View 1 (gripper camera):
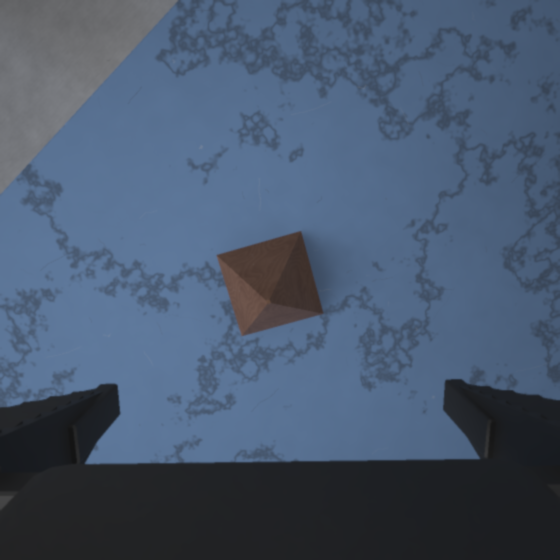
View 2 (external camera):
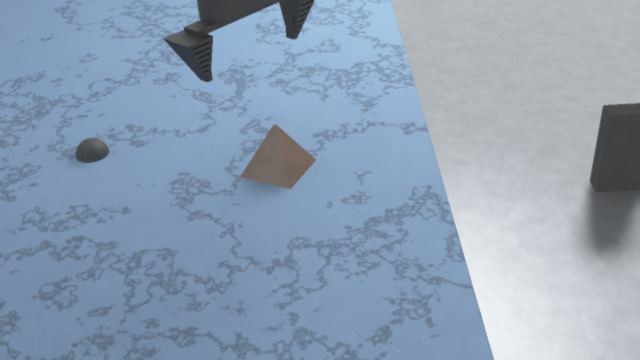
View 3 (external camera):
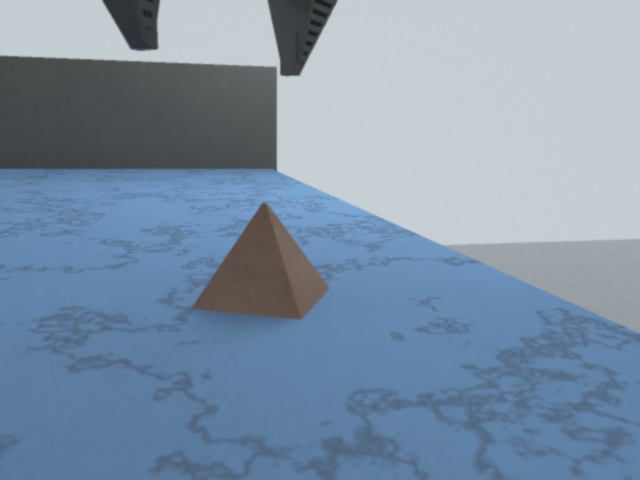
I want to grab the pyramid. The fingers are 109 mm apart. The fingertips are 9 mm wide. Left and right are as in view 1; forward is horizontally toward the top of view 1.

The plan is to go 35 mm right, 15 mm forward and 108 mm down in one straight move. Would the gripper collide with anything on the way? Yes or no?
Yes
